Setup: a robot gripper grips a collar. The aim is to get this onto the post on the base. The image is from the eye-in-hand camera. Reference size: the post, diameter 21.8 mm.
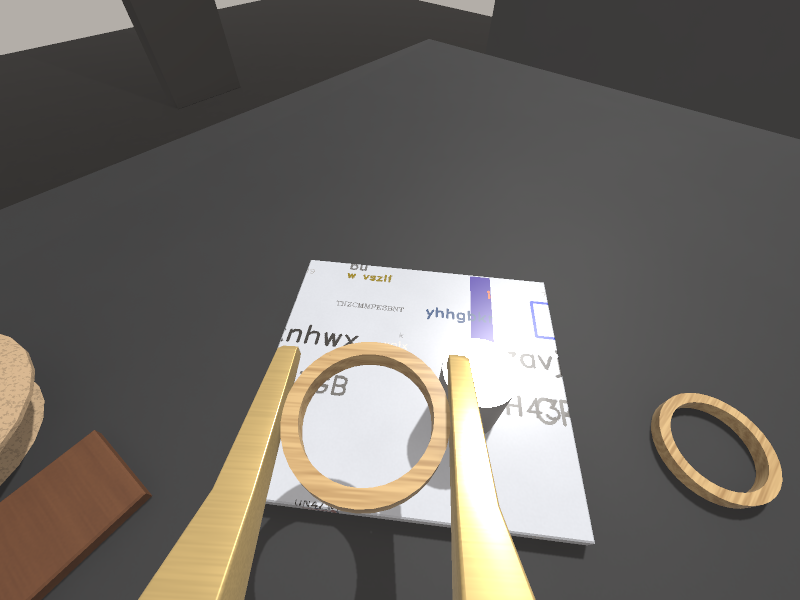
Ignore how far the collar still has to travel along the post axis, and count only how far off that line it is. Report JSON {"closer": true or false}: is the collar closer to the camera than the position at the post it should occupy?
{"closer": true}
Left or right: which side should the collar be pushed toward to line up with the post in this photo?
right
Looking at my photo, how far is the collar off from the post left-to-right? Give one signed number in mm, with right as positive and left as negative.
-25 mm
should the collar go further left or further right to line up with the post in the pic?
further right
